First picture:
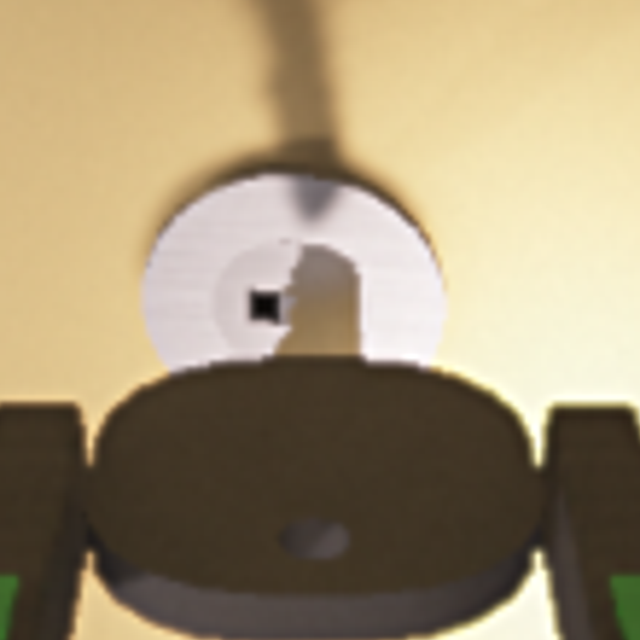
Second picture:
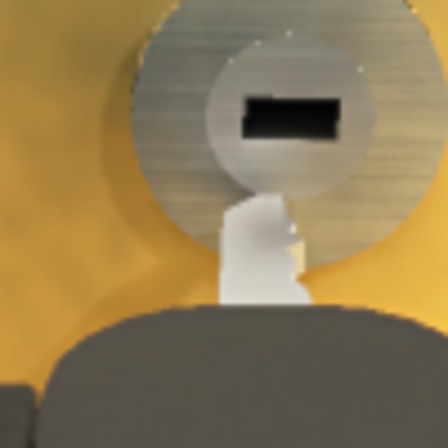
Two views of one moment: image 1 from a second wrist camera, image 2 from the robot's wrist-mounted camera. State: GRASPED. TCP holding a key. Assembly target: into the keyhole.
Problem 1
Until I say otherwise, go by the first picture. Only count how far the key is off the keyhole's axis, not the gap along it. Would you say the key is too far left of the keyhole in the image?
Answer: No
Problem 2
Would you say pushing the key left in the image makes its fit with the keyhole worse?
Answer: No
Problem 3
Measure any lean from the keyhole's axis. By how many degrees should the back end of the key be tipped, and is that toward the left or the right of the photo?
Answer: 2°, toward the left.
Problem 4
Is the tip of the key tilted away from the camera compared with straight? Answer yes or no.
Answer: yes
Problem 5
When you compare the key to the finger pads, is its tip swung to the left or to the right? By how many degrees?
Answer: 0°
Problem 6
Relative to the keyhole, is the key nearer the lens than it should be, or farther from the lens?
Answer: Nearer
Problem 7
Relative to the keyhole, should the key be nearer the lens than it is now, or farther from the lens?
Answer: Farther
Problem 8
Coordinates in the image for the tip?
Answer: [314, 260]
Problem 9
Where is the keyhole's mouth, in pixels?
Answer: [292, 308]
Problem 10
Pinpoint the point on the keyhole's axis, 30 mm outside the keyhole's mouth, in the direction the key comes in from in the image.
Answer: [264, 569]
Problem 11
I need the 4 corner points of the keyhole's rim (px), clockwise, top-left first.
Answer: [247, 288], [339, 293], [337, 327], [246, 322]
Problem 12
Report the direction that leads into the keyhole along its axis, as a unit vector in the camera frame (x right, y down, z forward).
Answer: [0.05, -0.59, 0.81]
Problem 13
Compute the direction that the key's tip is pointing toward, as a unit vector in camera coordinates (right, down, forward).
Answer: [0.00, -0.48, 0.87]
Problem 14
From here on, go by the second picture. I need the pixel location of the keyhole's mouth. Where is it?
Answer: [291, 118]
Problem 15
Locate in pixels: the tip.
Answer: [268, 211]
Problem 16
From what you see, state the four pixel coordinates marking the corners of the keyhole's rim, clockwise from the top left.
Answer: [243, 96], [340, 98], [338, 140], [242, 138]
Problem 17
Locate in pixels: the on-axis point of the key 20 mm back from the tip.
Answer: [268, 342]
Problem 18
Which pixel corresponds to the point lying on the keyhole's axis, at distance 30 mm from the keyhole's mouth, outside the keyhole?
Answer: [323, 251]
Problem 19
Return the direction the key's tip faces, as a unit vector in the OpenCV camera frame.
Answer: [0.00, -0.48, 0.87]
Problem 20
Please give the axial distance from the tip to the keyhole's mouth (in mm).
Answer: 3
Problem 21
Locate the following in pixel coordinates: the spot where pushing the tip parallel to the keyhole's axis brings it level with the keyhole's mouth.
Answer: [266, 199]
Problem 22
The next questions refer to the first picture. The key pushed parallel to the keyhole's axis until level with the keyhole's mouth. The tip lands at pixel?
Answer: [315, 240]
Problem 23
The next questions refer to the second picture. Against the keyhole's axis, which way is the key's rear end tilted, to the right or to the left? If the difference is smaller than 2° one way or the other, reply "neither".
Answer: left
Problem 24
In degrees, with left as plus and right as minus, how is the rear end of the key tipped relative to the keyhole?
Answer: +4°
